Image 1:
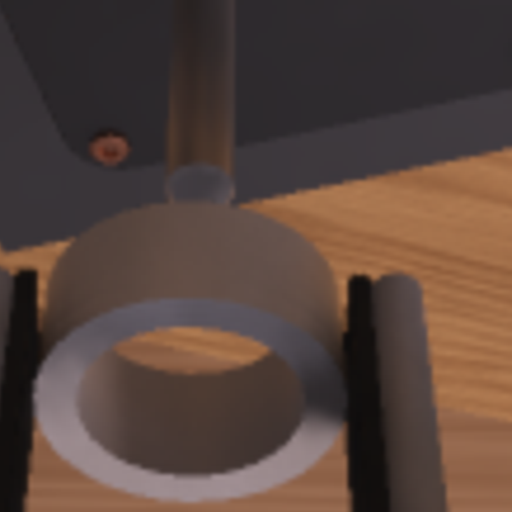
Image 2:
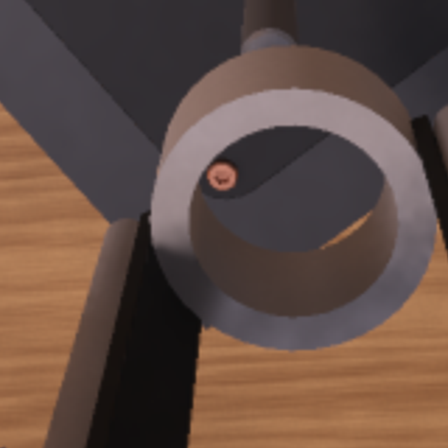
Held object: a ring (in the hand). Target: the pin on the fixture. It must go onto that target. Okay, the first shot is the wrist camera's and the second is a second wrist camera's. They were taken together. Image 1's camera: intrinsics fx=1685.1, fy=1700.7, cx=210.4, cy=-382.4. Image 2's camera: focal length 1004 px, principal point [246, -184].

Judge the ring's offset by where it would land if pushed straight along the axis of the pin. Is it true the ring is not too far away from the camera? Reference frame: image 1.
Yes

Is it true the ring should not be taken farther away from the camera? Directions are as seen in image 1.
No
